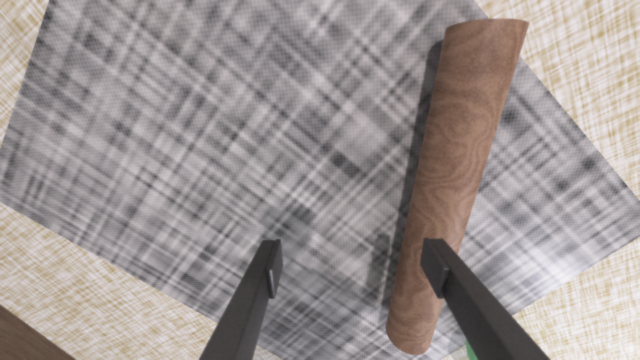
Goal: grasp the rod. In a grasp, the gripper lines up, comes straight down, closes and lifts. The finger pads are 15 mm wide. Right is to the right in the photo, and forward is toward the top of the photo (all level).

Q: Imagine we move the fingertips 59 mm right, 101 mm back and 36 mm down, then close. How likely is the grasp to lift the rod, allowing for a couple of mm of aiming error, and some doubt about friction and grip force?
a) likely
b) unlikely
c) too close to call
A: c

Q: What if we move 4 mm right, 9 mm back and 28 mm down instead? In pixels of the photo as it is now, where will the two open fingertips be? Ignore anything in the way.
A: (296, 234) and (407, 232)

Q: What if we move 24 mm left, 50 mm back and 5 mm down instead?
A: (246, 316) and (361, 316)

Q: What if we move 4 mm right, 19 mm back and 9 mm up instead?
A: (289, 297) and (430, 297)

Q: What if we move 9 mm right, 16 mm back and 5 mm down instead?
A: (302, 271) and (430, 270)

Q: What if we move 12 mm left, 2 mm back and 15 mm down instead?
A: (265, 236) and (388, 235)

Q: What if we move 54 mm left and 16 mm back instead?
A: (177, 275) and (306, 274)

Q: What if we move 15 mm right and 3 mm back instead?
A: (313, 257) and (452, 256)
